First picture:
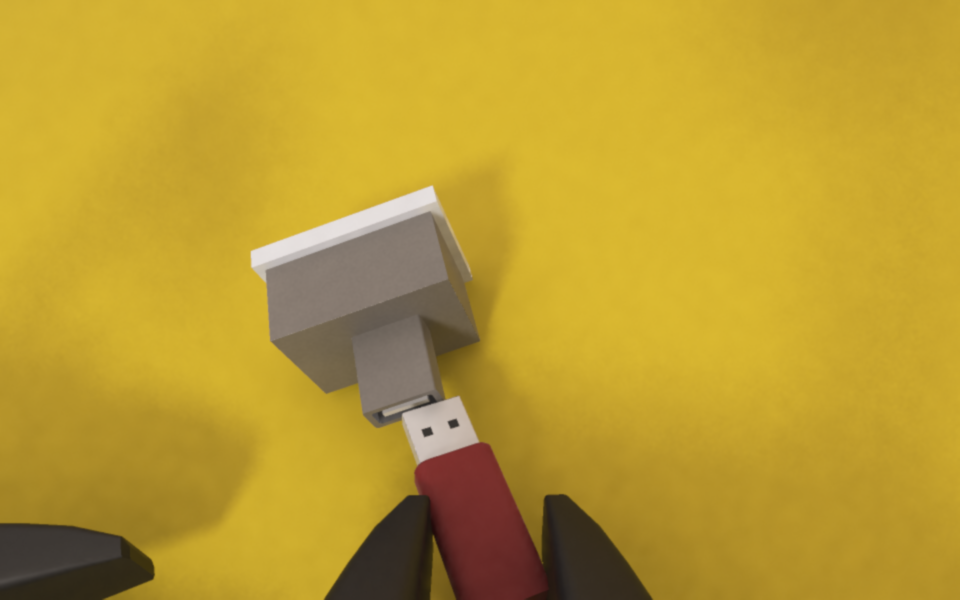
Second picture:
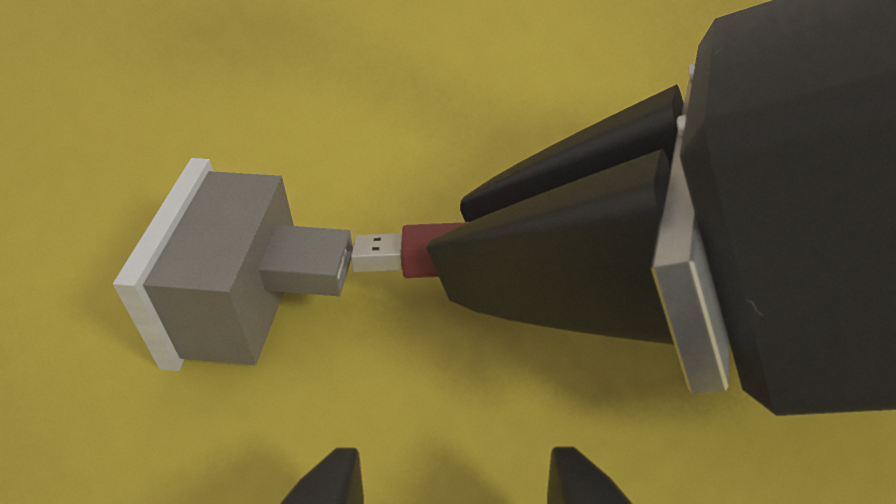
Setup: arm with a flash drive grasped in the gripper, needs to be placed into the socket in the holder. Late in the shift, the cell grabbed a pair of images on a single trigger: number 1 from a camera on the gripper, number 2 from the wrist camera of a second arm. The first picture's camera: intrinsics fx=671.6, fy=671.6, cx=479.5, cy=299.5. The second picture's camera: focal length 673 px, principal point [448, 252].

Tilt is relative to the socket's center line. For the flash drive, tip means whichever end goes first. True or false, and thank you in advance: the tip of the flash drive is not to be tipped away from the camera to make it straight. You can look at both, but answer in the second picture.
False
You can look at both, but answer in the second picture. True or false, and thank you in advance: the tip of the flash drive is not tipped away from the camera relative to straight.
True
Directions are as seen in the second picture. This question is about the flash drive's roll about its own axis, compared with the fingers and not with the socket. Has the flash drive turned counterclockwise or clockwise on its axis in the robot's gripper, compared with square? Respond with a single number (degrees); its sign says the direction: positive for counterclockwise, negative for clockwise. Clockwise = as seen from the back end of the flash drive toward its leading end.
-4
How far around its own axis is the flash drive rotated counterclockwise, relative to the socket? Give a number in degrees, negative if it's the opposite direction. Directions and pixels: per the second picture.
-19
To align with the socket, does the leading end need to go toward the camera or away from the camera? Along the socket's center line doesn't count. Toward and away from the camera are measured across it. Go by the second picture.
toward
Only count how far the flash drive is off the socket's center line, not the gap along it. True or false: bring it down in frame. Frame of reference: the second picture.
True
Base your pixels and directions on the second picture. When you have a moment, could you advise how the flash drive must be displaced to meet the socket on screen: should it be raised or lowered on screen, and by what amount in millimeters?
Lowered, 2.4 mm
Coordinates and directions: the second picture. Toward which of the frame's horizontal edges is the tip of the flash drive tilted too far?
Toward the bottom edge
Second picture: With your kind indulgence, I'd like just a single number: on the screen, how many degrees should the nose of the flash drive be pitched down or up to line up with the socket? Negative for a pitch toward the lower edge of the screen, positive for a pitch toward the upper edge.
+7°
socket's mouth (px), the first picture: [405, 409]
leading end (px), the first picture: [430, 409]
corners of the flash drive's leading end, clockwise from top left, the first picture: [401, 412], [459, 394], [458, 406], [402, 424]
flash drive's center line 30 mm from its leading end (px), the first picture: [487, 551]
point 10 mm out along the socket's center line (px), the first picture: [414, 455]
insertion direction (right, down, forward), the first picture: [-0.23, -0.79, 0.57]
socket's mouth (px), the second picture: [344, 262]
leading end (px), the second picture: [354, 253]
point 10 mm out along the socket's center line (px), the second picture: [385, 265]
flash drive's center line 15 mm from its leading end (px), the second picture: [415, 250]
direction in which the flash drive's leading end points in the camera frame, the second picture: [-1.00, 0.04, -0.01]
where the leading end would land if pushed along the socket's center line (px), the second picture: [349, 253]
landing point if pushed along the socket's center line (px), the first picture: [429, 404]
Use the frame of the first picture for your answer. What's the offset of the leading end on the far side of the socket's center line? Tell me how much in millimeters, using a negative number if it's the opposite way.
0.3
